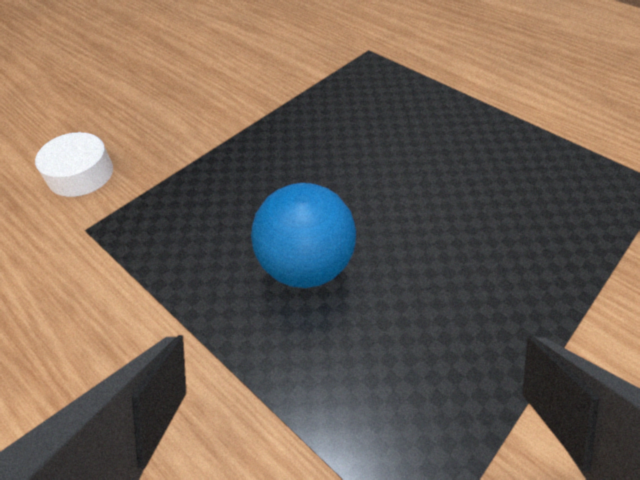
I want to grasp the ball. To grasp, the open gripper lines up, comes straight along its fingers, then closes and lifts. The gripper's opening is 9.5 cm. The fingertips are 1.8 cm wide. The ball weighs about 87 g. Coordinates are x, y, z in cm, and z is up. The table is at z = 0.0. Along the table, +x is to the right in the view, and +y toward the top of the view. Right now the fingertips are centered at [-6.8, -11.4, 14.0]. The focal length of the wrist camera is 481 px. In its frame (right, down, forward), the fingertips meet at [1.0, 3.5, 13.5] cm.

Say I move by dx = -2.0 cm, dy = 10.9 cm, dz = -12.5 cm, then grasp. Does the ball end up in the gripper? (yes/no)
no
